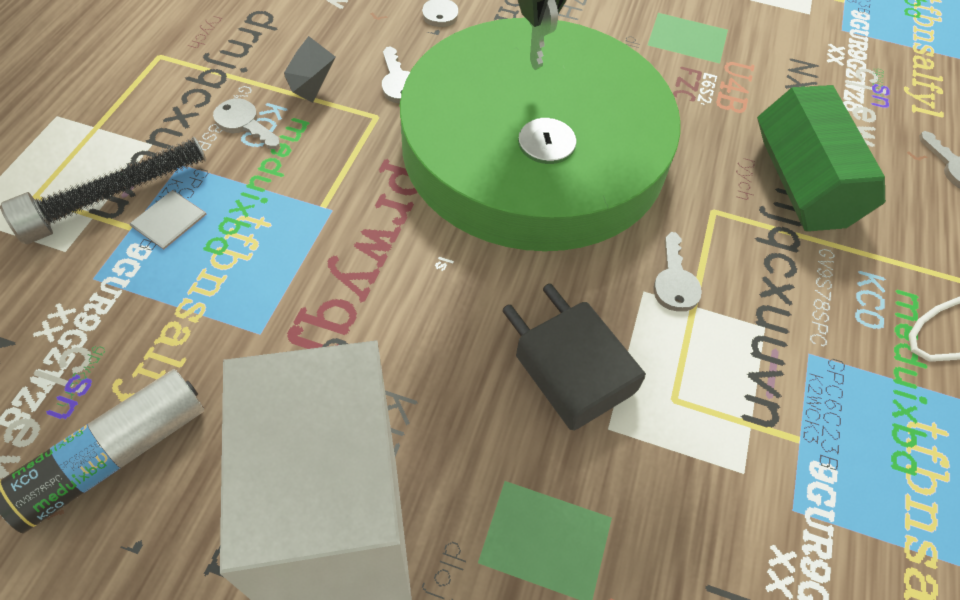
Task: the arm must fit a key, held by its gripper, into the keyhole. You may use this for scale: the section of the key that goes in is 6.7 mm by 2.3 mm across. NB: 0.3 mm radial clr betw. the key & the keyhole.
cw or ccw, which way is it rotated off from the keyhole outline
ccw
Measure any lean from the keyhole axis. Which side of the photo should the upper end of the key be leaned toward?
The right.
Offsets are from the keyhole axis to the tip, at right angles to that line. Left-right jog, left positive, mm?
-9.5 mm
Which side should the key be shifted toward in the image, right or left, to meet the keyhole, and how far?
Right, 9.5 mm
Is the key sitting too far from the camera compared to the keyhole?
Yes
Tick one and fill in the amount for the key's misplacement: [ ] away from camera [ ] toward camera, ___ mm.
Away from camera, 31.2 mm
